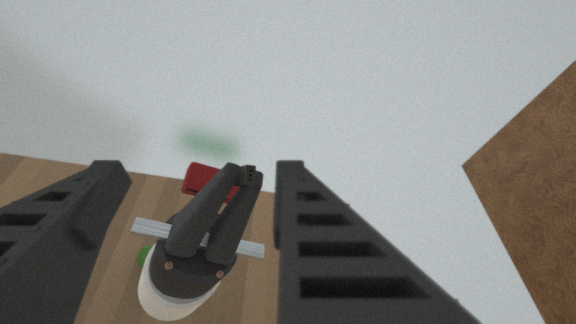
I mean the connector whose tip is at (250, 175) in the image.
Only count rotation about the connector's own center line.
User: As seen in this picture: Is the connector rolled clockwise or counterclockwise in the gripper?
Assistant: Counterclockwise
